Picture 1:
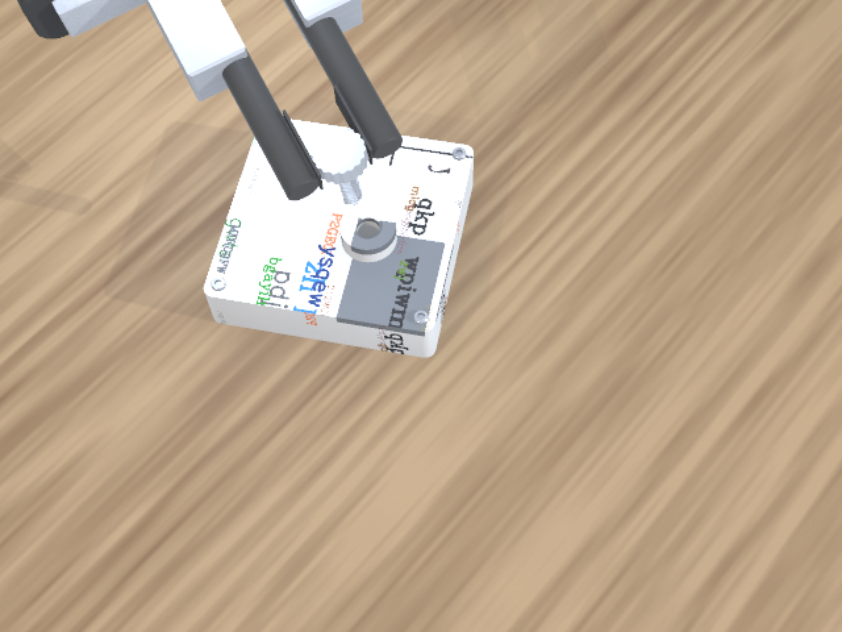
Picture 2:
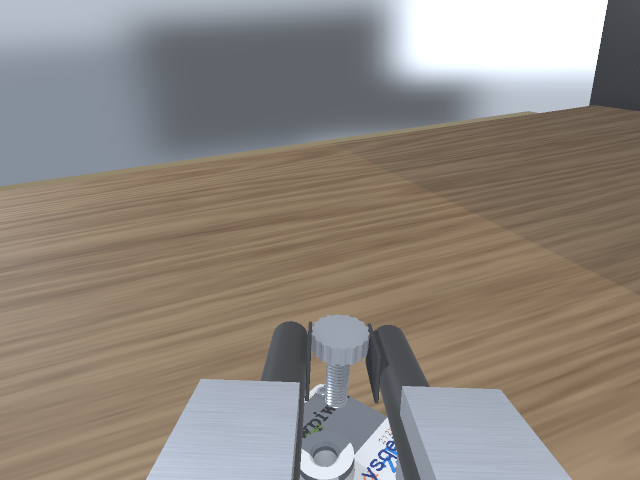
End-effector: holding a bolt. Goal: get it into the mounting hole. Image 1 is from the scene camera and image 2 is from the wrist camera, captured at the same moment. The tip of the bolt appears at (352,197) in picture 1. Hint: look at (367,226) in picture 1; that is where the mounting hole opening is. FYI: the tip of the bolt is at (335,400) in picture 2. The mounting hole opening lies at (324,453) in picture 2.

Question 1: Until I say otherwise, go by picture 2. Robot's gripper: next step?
Tilt the bolt's back end 5 degrees left, pivoting on its leading end. Move the bolt 5.2 mm left and 1.1 mm to the near side. Then guide it straight in.
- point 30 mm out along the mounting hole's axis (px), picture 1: (362,179)
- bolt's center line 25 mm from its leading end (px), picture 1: (340,158)
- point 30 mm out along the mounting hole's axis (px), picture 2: (320,391)
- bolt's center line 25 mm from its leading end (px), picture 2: (339,342)
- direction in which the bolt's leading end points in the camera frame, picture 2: [-0.04, 0.91, 0.42]
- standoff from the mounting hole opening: 24.4 mm
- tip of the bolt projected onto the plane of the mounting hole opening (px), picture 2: (338,450)
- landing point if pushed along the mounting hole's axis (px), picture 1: (357,233)
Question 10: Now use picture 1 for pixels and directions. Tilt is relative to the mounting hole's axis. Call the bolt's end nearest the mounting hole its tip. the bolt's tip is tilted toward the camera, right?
no
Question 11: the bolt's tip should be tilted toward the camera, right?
yes
